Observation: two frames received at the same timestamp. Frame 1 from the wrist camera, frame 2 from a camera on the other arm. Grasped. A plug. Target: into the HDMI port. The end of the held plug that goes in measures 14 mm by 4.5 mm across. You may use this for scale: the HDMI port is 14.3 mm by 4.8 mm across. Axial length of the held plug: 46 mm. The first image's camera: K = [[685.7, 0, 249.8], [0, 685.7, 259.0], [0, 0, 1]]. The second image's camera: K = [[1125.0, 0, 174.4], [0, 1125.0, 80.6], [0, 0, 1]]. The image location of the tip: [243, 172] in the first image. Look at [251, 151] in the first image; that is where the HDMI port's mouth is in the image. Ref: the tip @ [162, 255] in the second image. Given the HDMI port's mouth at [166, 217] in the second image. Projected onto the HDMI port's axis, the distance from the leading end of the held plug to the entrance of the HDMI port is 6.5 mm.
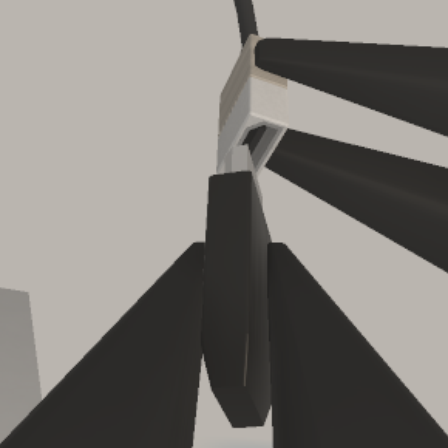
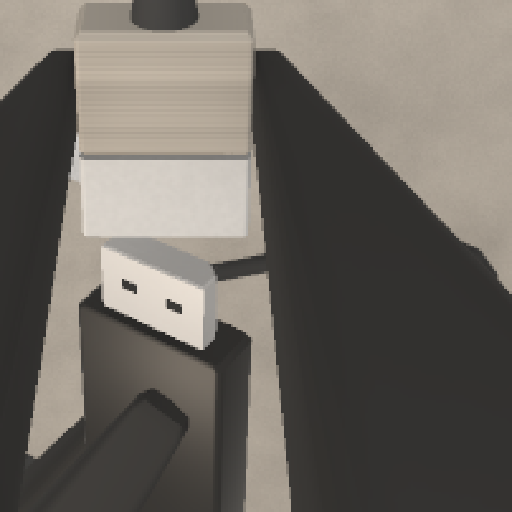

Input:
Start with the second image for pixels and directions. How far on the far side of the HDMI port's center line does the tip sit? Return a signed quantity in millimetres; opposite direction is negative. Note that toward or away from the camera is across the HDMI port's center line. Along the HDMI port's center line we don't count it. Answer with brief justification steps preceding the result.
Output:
The second image: tip at [162, 255], HDMI port at [166, 217]
The first image: tip at [243, 172], HDMI port at [251, 151]
Let g be the gap along the axis, d the offset away from the second image's camera, and s the offset to the right in the second image
s ≈ -0.5 mm
In the second image it looks 4.3 mm out along the axis: 0.81 g - 0.58 d = 4.3
In the first image it looks -1.4 mm across the axis (right is positive): -0.92 d - 0.4 s = -1.4
Solving: g = 6.6 mm, d = 1.7 mm
Answer: 1.7
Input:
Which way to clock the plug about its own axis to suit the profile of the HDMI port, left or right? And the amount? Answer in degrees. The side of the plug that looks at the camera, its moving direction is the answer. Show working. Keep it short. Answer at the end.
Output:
Across its tip, its midline runs from [112, 234] to [214, 278]
Matched to the HDMI port, that would run from [100, 255] to [224, 255]
So it's rolled about 34° left
Answer: 34 degrees right
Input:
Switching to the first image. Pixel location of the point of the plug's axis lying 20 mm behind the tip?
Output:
[241, 261]
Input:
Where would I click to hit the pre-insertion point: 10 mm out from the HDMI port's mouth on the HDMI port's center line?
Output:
[250, 191]
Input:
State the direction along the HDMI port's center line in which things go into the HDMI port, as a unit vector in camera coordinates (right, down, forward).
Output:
[0.01, -0.80, 0.59]
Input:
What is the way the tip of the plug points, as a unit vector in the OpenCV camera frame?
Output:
[0.01, -0.80, 0.60]
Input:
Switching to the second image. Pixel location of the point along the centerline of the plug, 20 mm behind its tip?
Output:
[163, 388]
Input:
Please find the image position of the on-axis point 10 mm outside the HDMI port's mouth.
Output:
[166, 290]
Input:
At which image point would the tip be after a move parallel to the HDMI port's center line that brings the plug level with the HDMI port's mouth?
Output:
[162, 208]
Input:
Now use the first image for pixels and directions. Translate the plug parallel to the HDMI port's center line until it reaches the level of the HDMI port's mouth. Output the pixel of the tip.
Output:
[243, 147]
